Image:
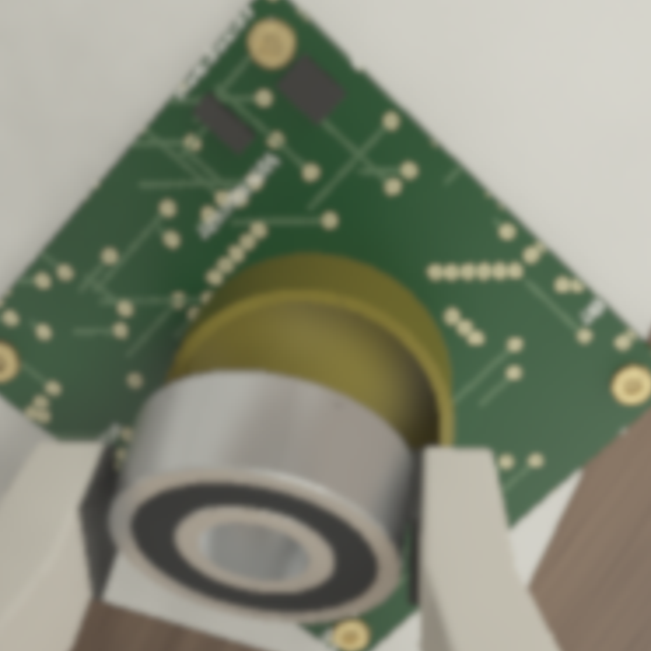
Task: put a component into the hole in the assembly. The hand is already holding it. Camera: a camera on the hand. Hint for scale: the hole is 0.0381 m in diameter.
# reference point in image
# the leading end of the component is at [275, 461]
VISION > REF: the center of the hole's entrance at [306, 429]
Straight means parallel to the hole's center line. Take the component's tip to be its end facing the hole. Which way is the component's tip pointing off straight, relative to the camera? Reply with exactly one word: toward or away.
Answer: toward

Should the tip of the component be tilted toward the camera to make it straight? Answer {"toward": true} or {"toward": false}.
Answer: {"toward": false}

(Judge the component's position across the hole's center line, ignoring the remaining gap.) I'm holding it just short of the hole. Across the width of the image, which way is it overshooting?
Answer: To the left.

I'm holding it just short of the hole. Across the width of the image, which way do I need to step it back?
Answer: To the right.
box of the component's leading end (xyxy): [135, 372, 414, 537]
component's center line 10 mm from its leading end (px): [260, 525]
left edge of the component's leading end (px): [134, 431]
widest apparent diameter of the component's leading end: 285 px
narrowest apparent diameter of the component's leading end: 155 px
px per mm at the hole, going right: 7.1
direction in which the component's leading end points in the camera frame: [0.13, -0.83, 0.54]
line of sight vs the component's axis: 57°
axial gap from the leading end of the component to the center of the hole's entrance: 14 mm
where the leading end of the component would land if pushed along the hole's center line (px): [285, 415]
